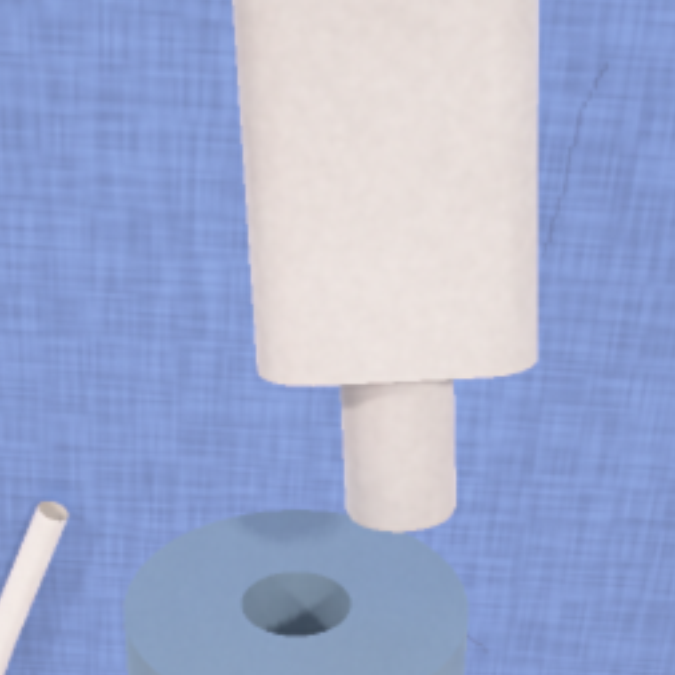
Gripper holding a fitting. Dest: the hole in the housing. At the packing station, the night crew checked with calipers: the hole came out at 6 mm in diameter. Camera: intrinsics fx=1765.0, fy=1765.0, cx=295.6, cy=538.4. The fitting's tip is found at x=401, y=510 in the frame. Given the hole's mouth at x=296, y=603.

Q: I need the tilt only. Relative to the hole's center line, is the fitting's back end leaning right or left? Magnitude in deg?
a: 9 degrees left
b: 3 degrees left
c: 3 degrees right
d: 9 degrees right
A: b

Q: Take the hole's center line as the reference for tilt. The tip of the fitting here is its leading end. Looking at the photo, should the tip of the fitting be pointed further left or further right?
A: It should be pointed further left.

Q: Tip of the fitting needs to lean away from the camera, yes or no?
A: Yes

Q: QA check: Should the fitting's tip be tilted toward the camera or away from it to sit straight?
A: The tip should be tilted 9° away from the camera.

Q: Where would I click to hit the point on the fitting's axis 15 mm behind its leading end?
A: x=391, y=228

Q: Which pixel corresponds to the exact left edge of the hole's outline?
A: x=241, y=602

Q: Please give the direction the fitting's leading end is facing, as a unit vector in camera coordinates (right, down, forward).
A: [0.05, 0.91, 0.41]

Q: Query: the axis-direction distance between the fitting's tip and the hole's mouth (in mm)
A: 6

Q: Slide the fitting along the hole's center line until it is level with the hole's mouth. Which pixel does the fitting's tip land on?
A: x=397, y=603

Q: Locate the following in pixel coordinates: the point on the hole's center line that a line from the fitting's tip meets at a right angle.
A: x=296, y=509
